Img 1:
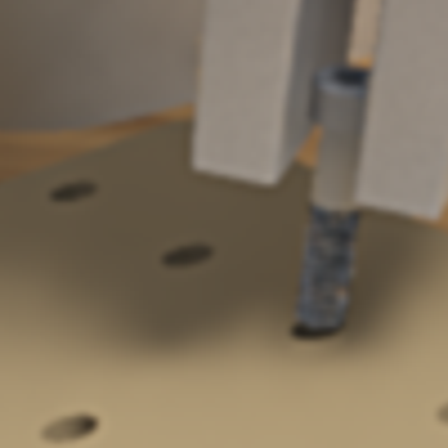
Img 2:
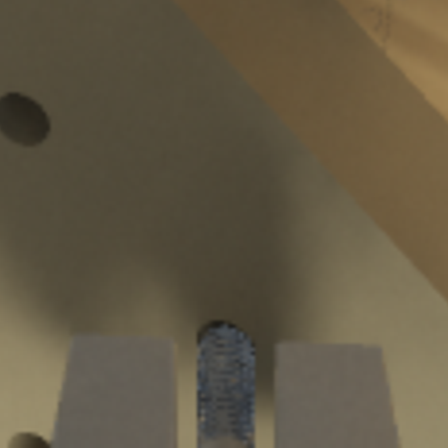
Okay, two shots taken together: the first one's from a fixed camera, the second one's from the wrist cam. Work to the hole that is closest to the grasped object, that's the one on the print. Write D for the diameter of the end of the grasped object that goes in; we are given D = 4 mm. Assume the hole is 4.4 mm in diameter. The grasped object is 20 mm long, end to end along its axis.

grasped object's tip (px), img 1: (320, 317)
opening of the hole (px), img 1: (317, 328)
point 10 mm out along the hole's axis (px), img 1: (296, 212)
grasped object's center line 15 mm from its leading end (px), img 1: (344, 143)
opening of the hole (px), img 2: (225, 346)
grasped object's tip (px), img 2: (226, 349)
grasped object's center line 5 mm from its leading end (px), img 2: (225, 402)
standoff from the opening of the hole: 0.7 mm
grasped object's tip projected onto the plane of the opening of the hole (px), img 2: (228, 342)
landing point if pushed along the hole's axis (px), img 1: (321, 325)

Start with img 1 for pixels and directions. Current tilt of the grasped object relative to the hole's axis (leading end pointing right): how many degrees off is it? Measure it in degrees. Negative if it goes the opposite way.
-17

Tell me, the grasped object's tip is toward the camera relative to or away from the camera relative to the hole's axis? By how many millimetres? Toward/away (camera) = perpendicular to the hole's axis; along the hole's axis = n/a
0.4 mm away

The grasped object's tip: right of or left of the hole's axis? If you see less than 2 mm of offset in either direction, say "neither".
neither
